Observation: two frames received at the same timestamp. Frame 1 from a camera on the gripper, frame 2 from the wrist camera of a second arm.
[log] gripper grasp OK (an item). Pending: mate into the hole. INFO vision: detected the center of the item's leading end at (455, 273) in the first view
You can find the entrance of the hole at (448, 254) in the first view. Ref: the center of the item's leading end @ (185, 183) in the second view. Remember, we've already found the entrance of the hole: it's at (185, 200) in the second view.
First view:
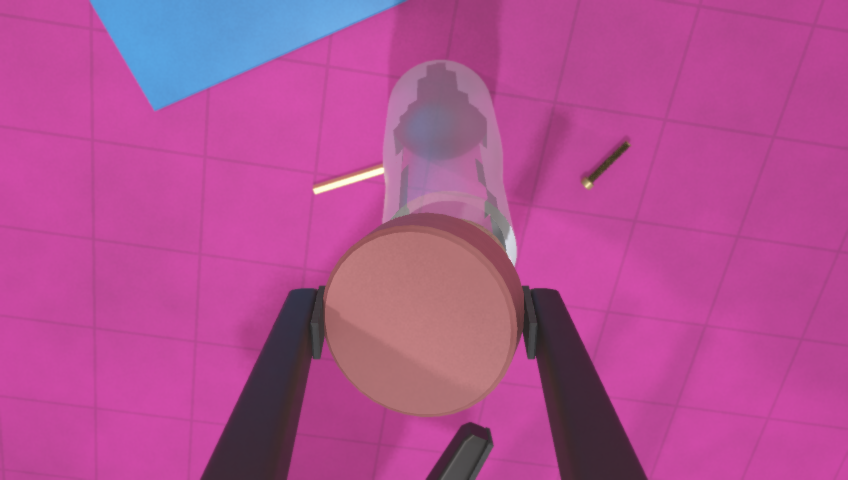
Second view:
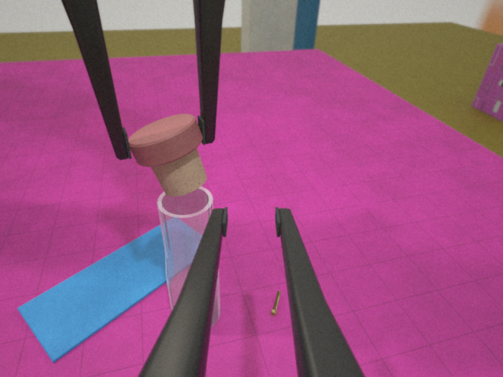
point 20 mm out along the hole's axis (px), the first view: (450, 298)
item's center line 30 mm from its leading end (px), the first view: (420, 318)
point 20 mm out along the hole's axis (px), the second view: (182, 170)
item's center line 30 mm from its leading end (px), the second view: (164, 135)
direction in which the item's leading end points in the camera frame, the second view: [0.28, 0.82, 0.49]
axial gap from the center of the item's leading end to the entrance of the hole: 11 mm
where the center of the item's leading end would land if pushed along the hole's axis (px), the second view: (187, 198)
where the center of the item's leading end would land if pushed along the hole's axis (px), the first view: (453, 251)
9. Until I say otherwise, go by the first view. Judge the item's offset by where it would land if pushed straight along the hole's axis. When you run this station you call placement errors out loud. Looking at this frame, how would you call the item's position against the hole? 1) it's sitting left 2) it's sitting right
2
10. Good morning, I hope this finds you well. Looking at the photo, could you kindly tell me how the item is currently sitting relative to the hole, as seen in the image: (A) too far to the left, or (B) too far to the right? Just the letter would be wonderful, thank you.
B
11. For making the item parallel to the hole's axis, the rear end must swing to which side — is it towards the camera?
no
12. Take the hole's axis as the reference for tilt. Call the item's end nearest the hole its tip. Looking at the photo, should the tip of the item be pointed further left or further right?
It should be pointed further left.
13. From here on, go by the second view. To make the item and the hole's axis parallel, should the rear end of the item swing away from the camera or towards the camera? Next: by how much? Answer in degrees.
towards, 8°
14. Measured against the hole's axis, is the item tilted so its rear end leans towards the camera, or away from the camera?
away
